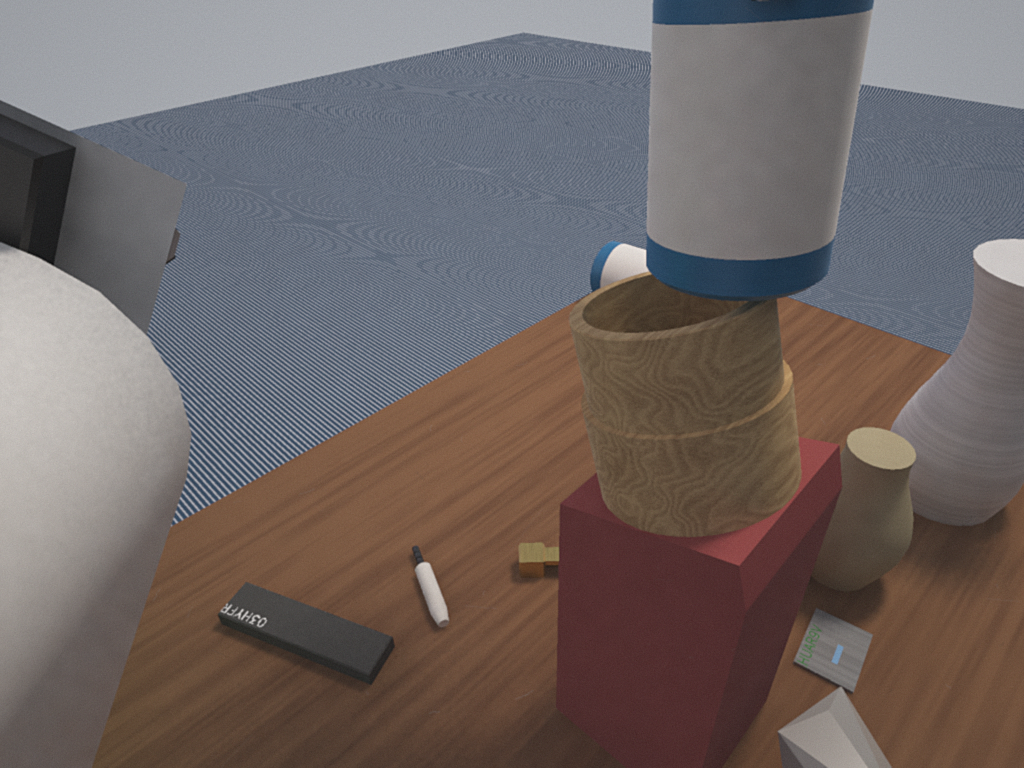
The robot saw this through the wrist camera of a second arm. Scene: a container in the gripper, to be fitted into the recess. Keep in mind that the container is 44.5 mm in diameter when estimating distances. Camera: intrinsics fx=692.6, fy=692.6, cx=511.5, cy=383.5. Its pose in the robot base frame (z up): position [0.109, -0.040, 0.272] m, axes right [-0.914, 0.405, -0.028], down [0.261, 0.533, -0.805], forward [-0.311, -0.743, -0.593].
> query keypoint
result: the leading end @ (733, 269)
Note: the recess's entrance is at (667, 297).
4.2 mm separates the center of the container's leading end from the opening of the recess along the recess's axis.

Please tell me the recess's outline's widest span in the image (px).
178 px

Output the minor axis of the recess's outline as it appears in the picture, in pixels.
58 px

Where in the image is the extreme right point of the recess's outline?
(758, 281)

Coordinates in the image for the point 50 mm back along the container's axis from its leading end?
(753, 55)

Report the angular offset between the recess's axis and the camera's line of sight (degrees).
71°

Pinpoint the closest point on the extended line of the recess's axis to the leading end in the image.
(665, 282)

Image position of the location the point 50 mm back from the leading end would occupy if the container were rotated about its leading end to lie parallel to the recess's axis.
(708, 61)

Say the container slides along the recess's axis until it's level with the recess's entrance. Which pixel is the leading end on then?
(735, 284)

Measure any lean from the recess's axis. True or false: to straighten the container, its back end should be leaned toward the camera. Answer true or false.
false

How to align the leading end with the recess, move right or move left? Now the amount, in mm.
Left, 17 mm

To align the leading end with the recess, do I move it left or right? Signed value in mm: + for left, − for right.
+17

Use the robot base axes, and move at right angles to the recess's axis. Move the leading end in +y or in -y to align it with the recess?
-y

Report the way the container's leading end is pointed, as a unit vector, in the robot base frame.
[0.00, 0.12, -0.99]

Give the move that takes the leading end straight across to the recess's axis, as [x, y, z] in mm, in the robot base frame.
[14.6, -8.6, -4.2]

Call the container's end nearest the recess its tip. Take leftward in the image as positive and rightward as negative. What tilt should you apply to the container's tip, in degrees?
-11°

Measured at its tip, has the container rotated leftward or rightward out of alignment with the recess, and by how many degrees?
Leftward, 11°
